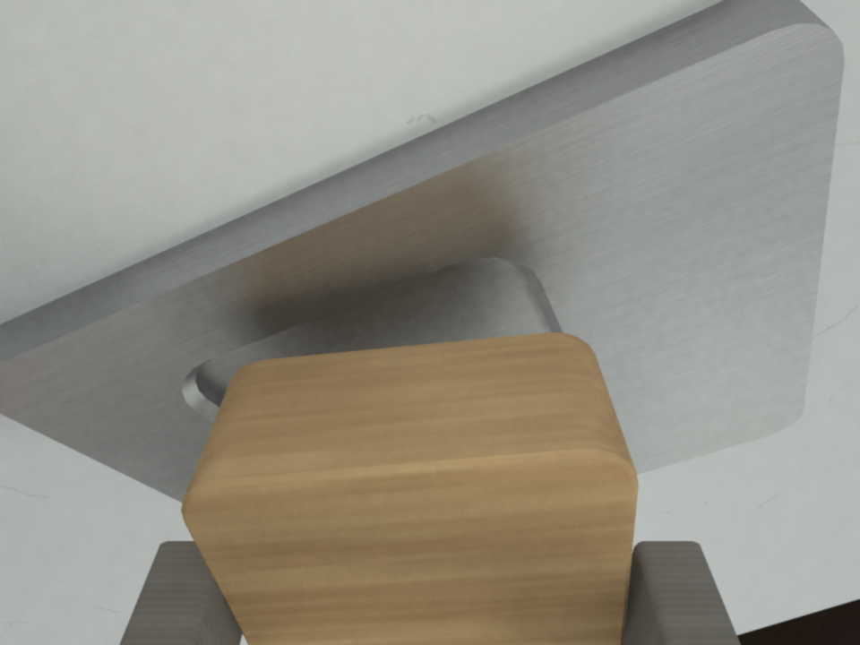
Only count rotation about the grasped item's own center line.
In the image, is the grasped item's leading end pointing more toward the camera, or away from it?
Away
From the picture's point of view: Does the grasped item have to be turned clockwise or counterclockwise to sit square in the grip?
Clockwise
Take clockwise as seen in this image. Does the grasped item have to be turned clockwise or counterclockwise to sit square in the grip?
Clockwise
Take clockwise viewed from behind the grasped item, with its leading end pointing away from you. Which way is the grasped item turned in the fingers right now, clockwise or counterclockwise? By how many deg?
Counterclockwise, 7°
